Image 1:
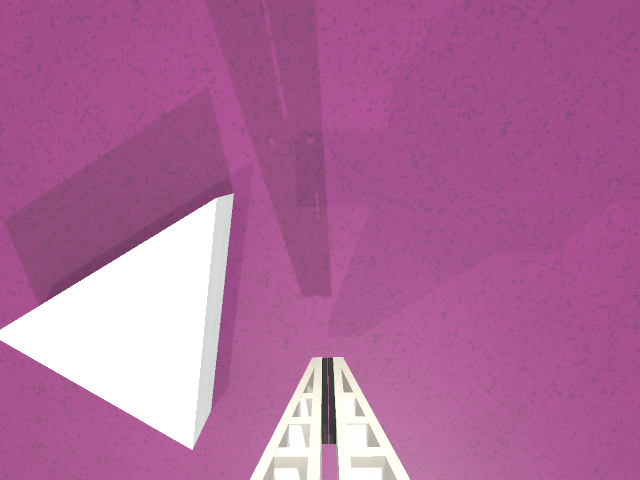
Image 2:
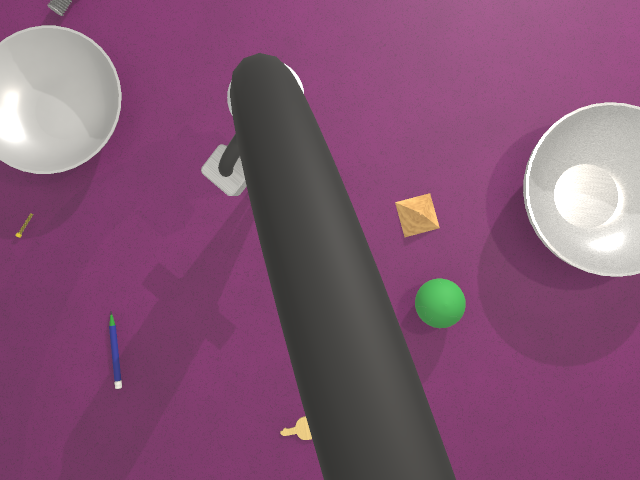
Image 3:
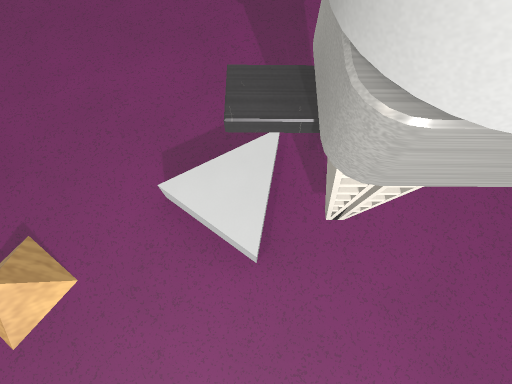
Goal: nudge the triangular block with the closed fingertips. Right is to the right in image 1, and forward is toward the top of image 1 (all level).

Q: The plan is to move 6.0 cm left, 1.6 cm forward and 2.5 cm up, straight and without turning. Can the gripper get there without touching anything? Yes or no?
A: Yes
